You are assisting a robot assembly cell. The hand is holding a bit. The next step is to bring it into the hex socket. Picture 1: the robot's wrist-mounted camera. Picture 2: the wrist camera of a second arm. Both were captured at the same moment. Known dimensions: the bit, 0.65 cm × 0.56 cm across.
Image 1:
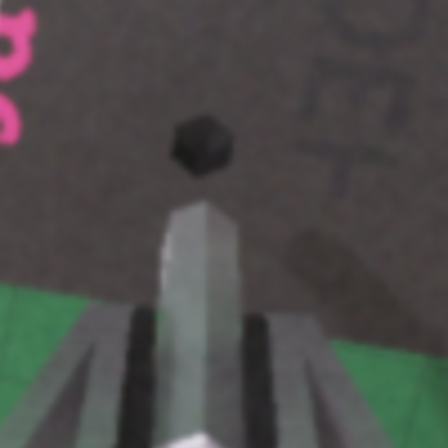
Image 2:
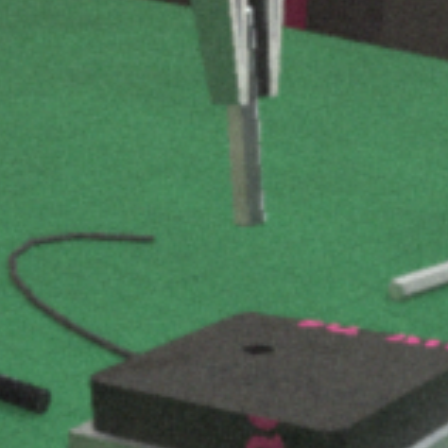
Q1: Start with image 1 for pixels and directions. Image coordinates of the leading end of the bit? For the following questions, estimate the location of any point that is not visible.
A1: (200, 235)
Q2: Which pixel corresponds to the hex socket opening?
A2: (202, 146)
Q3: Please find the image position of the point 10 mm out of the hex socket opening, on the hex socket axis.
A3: (201, 178)
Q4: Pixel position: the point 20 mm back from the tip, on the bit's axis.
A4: (197, 333)
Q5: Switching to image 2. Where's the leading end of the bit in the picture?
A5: (249, 223)
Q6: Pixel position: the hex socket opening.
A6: (258, 349)
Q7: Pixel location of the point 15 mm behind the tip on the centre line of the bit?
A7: (244, 147)
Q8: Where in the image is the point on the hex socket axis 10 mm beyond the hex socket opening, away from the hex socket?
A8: (255, 298)
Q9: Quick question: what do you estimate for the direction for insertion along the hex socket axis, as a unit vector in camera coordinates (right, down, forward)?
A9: [0.07, 1.00, 0.05]
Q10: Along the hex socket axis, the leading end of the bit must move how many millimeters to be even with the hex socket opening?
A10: 24.7 mm
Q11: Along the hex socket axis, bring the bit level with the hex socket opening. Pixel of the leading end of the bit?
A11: (257, 349)
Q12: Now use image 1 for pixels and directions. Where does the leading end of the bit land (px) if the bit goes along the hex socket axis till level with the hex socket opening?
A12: (202, 147)
